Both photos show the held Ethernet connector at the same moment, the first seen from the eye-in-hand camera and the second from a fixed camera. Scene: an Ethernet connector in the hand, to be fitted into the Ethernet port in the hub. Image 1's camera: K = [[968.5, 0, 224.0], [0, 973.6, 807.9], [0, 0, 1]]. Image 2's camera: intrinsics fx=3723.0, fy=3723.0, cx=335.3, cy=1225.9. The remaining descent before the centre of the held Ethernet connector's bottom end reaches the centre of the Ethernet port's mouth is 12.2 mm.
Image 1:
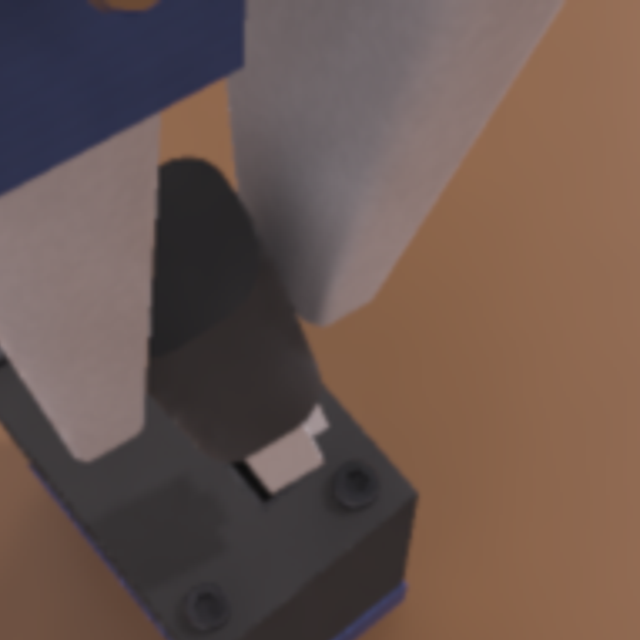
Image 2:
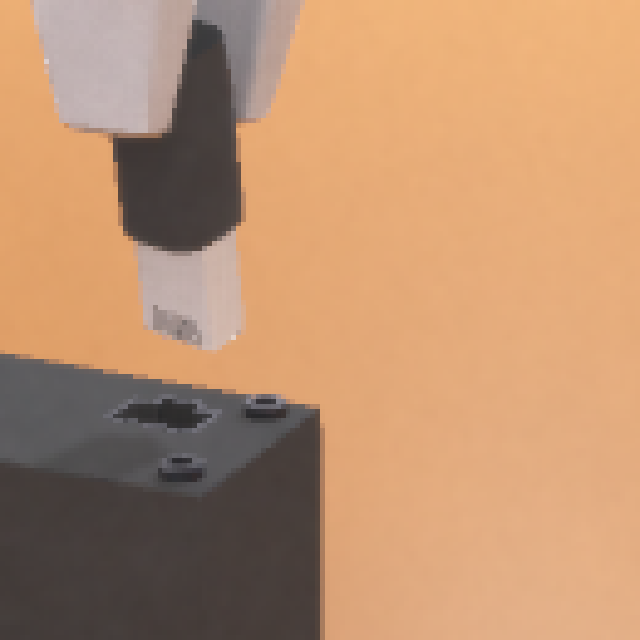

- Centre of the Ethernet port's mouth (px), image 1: (256, 452)
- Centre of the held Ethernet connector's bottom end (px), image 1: (275, 433)
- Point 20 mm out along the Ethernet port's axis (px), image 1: (238, 368)
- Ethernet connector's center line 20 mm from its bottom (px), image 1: (232, 364)
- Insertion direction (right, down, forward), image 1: [0.13, 0.08, 0.99]
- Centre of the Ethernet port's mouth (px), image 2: (162, 415)
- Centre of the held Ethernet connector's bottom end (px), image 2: (194, 330)
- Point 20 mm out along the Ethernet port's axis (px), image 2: (157, 267)
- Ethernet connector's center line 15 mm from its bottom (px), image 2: (183, 225)
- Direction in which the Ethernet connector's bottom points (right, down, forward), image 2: [0.07, 0.73, 0.68]
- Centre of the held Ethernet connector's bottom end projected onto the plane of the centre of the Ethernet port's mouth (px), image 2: (197, 420)
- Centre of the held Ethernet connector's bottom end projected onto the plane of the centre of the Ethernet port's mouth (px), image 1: (283, 478)
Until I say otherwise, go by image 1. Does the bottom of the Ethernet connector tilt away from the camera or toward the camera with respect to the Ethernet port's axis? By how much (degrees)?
Away, 6°
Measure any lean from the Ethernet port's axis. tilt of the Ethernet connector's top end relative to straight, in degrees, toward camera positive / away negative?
+6°
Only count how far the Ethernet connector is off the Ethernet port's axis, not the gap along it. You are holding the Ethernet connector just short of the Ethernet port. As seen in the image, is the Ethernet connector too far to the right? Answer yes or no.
Yes
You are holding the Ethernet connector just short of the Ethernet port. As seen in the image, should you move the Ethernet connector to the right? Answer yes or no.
No
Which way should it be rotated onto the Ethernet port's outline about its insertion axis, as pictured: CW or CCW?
CCW
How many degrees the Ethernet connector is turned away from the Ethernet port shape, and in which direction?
13° clockwise
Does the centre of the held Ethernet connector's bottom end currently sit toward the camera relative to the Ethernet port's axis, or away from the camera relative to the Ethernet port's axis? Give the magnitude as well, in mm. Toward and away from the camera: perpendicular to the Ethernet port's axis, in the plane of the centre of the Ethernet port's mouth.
Toward, 4.2 mm
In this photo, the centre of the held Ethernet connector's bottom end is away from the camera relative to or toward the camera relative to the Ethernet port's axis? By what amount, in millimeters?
Toward, 4.2 mm
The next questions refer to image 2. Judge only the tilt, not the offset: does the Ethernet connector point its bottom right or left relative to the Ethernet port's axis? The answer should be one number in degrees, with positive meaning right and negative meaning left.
+4
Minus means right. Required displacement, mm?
4.5 mm
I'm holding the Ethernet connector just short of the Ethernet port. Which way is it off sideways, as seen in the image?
Right.
